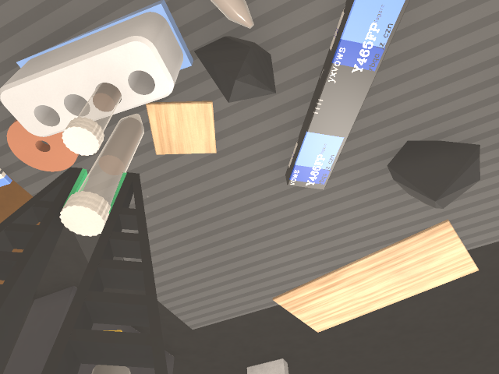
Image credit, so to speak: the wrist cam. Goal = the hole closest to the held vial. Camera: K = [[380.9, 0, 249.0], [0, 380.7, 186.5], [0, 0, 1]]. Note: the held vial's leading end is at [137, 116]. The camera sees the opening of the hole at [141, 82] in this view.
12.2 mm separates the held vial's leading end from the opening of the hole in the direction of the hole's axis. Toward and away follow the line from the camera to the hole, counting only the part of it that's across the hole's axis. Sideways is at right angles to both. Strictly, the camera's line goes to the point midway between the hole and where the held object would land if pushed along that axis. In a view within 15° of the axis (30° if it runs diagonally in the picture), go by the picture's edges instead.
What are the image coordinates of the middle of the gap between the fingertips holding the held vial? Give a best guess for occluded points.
[105, 175]
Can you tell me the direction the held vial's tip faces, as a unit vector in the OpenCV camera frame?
[0.04, -0.65, 0.76]
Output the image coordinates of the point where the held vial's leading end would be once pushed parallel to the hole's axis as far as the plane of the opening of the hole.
[142, 103]
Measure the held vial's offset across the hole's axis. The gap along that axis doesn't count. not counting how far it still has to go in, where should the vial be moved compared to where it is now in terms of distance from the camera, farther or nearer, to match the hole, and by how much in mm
nearer, 12 mm
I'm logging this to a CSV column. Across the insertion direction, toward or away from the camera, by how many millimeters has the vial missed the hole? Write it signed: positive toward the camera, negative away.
-12
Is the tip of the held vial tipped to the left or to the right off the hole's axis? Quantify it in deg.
2.0° right
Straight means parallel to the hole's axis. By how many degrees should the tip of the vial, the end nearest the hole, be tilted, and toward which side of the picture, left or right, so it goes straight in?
2.0° to the left
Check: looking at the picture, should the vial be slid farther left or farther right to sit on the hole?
Farther left
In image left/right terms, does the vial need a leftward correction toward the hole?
Yes
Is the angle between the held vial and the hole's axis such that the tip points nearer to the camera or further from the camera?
Further
